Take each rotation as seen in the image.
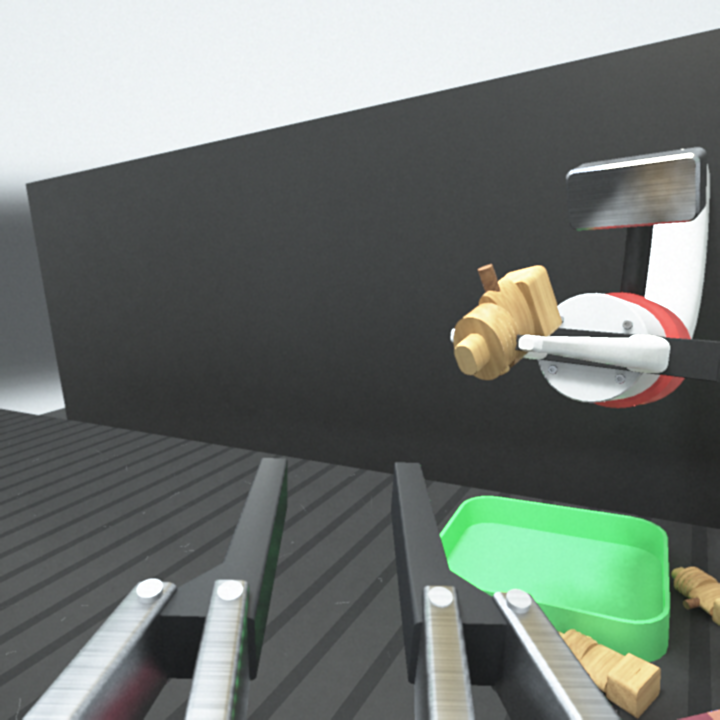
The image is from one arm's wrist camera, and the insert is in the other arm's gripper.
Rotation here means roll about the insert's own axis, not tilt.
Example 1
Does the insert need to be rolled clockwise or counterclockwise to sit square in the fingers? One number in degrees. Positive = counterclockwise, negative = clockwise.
-14.7
